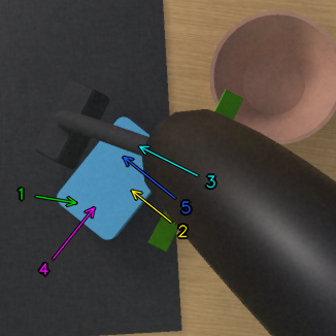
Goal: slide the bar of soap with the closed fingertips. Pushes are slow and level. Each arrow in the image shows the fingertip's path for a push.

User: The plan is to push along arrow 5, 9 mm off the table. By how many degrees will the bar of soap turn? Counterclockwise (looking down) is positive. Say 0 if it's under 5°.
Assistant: 34
